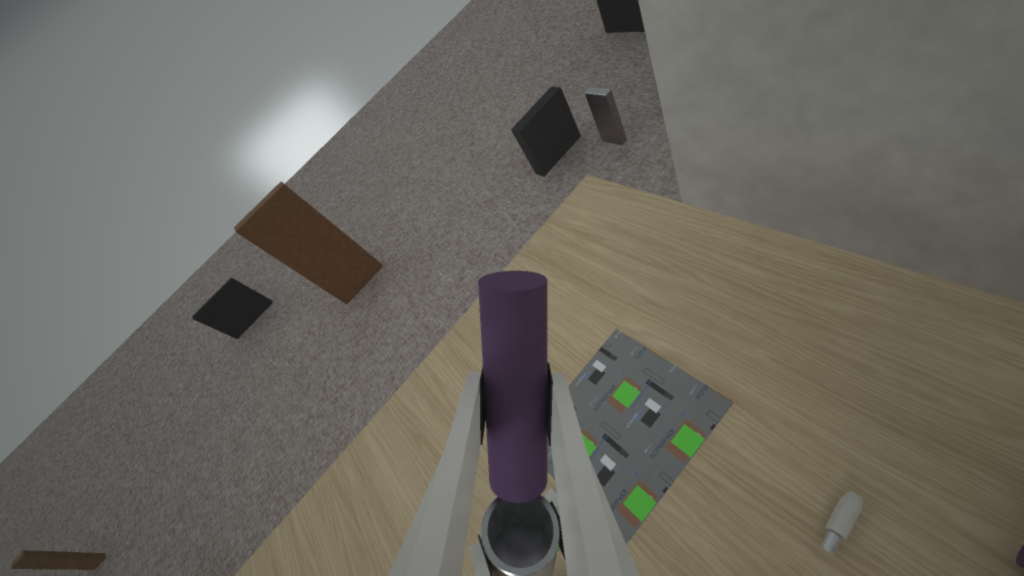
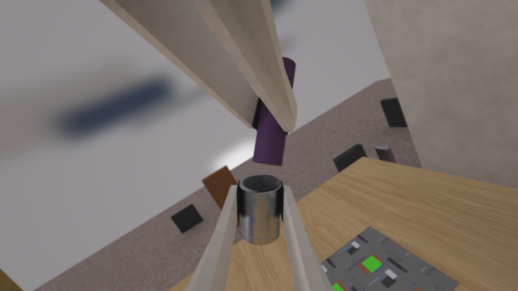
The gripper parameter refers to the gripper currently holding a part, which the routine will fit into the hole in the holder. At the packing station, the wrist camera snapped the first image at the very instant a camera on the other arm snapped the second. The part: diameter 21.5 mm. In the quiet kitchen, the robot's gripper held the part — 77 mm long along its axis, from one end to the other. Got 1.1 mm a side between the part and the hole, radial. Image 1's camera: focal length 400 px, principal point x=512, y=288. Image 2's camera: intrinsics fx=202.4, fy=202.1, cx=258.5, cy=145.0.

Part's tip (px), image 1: x=518, y=479
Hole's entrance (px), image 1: x=520, y=528
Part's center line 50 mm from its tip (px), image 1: x=514, y=357
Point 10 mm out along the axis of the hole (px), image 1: x=520, y=519
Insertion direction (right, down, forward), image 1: [0.02, 0.73, 0.68]
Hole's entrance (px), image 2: x=260, y=182
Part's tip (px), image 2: x=267, y=163
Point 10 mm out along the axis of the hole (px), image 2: x=260, y=168
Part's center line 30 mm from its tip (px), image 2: x=273, y=123
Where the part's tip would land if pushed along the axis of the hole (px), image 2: x=266, y=174
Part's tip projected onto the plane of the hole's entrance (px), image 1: x=518, y=488
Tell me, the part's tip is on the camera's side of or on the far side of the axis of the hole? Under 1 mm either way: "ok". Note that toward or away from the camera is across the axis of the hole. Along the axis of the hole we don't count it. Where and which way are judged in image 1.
Far side
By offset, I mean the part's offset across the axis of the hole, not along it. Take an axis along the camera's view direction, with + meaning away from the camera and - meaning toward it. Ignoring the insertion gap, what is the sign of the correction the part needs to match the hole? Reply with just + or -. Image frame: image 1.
-
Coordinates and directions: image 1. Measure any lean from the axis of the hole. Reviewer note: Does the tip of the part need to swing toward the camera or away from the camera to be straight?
The tip needs to swing 24.5° away from the camera.
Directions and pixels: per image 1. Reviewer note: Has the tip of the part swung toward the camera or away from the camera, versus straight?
The tip has swung 24.5° toward the camera.
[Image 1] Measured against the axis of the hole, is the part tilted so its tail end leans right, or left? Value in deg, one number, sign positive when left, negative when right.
0.6
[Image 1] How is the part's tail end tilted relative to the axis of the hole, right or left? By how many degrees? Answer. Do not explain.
Left, 0.6°
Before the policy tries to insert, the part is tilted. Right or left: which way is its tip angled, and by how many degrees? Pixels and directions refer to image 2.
Left, 8.1 degrees
